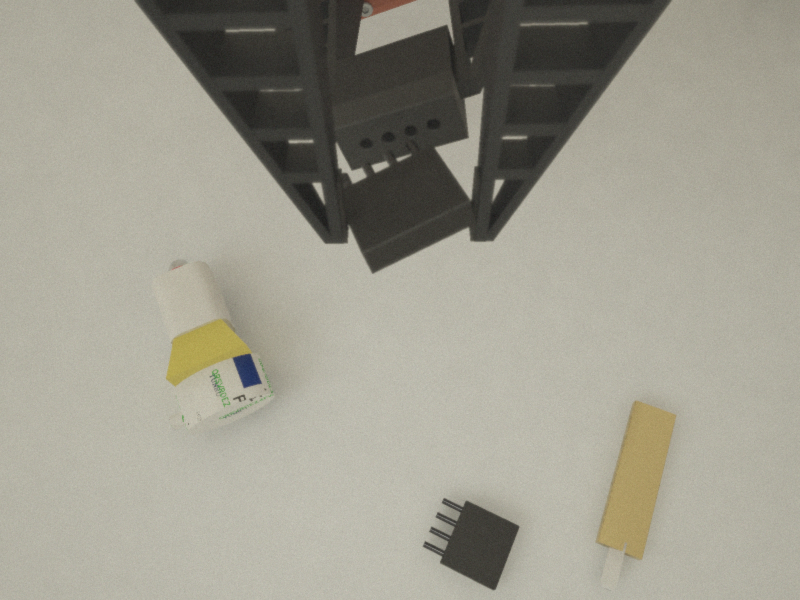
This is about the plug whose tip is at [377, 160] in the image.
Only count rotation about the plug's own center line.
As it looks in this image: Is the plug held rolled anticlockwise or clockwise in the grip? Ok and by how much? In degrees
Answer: anticlockwise, 17 degrees
